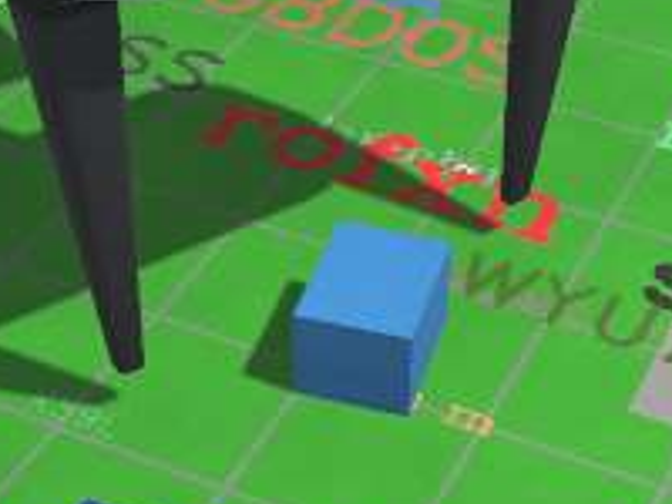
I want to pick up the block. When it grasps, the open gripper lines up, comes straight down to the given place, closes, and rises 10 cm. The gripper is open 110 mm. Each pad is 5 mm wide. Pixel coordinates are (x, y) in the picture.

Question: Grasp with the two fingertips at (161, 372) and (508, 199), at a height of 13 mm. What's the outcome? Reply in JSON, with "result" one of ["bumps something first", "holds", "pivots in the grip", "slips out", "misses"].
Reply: {"result": "slips out"}
